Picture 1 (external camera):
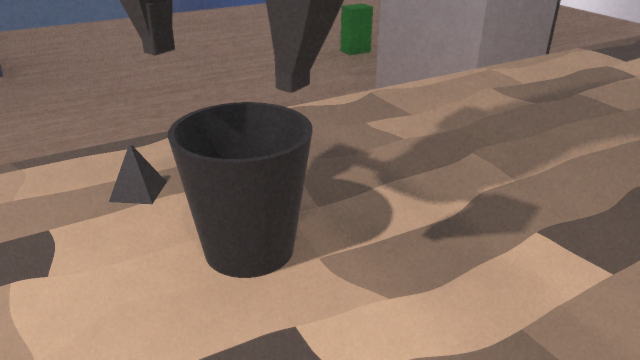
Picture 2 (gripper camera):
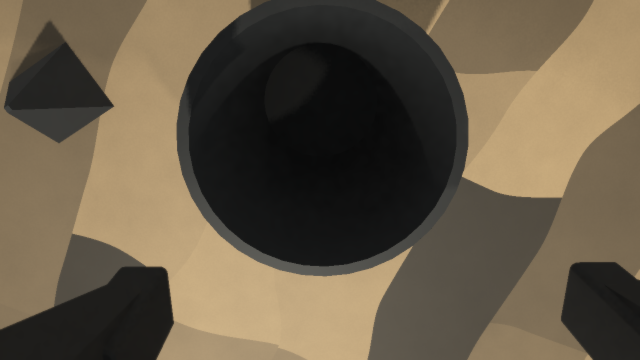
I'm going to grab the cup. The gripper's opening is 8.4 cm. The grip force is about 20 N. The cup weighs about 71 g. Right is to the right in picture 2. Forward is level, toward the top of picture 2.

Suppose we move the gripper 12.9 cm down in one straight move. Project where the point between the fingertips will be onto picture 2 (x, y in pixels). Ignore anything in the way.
(340, 146)

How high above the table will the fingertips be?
0.5 cm

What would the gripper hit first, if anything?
The cup
